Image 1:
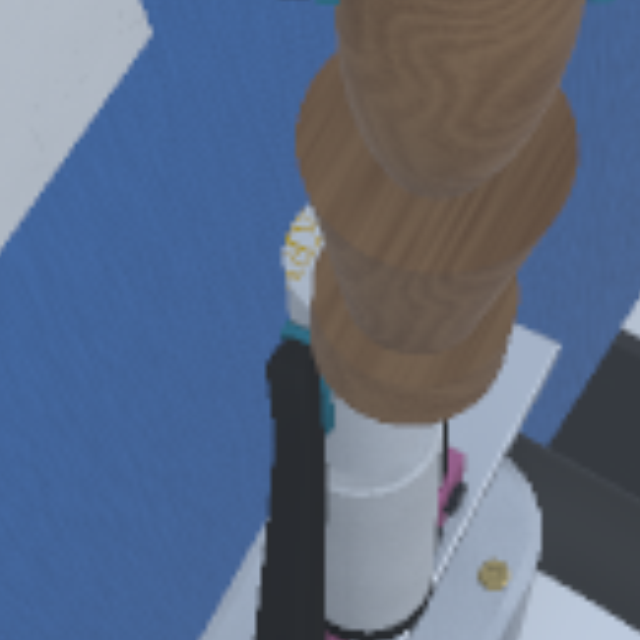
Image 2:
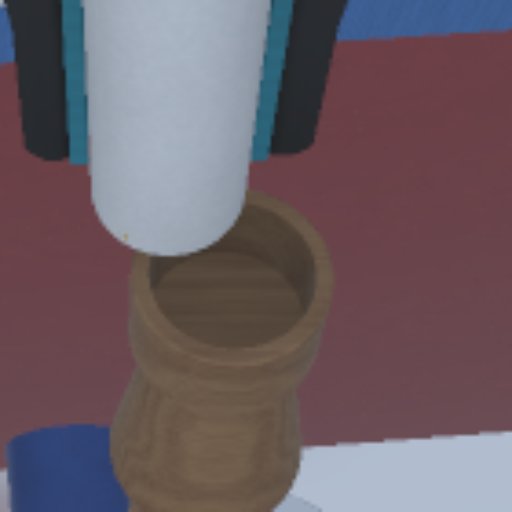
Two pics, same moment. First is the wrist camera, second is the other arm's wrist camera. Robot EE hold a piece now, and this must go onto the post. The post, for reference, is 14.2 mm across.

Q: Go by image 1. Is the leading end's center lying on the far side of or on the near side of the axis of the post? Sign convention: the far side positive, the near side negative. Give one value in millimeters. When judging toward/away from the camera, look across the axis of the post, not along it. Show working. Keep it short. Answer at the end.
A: Image 1: leading end at (408, 335), post at (357, 255)
Image 2: leading end at (232, 273), post at (168, 186)
Let g be the gap along the axis, d the offset away from image 1's camera, and s the offset to the right in image 1
s ≈ 4.9 mm
In image 1 it looks -7.6 mm out along the axis: 0.43 g + 0.9 d - 0.03 s = -7.6
In image 2 it looks 7.5 mm out along the axis: 0.52 g - 0.34 d + 0.78 s = 7.5
Solving: g = 1.3 mm, d = -8.9 mm
So: -8.9

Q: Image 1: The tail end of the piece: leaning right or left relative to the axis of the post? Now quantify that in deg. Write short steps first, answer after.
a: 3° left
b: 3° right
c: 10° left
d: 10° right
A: Leading end at (408, 335)
50 mm back along its center line: (450, 56)
If it were straight, that would be at (416, 55)
The difference has a component of 34.0 px right
At about 14.05 px/mm, that's 34.0 / 14.05 = 2.4 mm
Its tail end leans asin(2.4 / 50) = 3° that way, so its leading end points left
So: b

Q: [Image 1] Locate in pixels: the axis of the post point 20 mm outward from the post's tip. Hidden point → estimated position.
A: (354, 154)

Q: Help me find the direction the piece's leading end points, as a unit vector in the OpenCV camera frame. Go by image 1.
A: [-0.05, 0.28, 0.96]

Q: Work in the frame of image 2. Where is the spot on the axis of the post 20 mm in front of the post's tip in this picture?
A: (163, 289)

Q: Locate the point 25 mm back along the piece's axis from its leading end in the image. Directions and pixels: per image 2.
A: (213, 396)

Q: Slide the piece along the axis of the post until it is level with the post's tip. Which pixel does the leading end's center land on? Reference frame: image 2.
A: (233, 267)

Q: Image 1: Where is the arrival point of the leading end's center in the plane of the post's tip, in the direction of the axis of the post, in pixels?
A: (408, 340)
